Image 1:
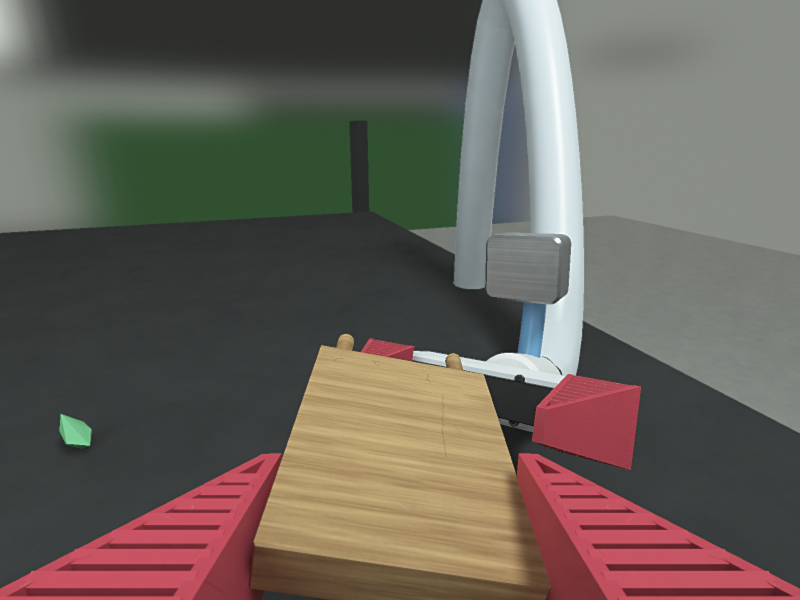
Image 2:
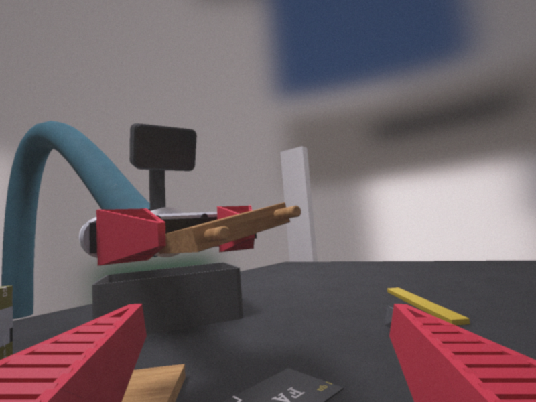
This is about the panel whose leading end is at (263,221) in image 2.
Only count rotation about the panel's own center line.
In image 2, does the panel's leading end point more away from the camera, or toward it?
toward
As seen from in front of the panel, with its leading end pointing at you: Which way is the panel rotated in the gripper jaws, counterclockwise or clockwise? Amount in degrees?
counterclockwise, 11 degrees
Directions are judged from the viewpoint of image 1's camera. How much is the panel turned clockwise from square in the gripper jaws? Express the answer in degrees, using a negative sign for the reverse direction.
11
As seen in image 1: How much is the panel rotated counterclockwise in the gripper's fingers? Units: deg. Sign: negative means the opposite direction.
-11
